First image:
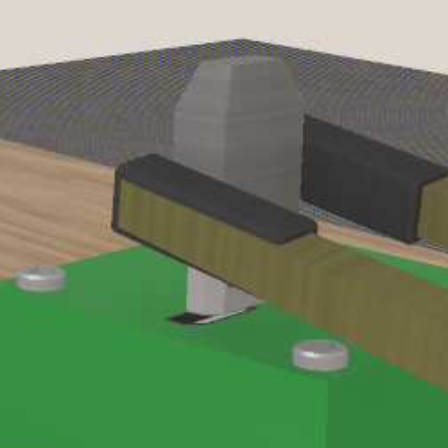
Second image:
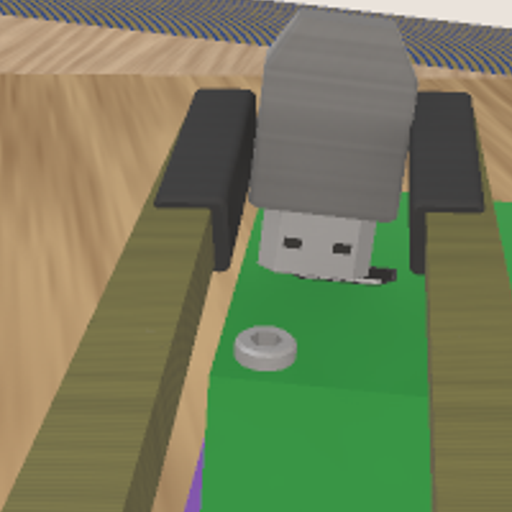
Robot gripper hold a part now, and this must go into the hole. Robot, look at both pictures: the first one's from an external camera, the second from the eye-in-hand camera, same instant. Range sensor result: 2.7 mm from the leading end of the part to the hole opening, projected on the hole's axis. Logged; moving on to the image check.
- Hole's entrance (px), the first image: (216, 312)
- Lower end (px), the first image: (232, 306)
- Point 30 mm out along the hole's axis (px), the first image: (221, 93)
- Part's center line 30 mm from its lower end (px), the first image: (241, 80)
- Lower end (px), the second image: (312, 269)
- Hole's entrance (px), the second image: (339, 272)
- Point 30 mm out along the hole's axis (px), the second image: (360, 52)
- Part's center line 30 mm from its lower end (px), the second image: (345, 40)
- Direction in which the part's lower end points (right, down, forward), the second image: [-0.14, 0.95, 0.28]
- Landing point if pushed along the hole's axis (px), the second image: (311, 288)
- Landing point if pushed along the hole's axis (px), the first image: (232, 325)
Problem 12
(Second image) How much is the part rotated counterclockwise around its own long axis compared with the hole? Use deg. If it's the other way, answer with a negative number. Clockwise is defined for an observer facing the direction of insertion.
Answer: +4
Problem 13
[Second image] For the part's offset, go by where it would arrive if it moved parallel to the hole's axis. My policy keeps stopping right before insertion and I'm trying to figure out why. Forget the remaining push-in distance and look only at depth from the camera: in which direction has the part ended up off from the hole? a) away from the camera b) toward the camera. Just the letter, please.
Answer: b
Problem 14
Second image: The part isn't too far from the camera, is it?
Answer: No, it isn't.
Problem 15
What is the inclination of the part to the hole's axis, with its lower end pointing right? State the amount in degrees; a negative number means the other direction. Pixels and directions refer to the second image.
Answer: -3
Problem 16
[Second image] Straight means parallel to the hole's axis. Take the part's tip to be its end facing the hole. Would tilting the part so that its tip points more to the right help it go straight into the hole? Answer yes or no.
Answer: yes
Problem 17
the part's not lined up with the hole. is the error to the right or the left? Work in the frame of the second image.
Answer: to the left
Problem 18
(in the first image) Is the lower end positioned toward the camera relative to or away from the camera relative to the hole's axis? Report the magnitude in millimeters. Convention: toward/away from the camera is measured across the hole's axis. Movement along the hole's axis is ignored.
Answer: Toward, 6.1 mm
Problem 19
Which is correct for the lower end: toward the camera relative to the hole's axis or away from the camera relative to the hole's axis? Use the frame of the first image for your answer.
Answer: Toward
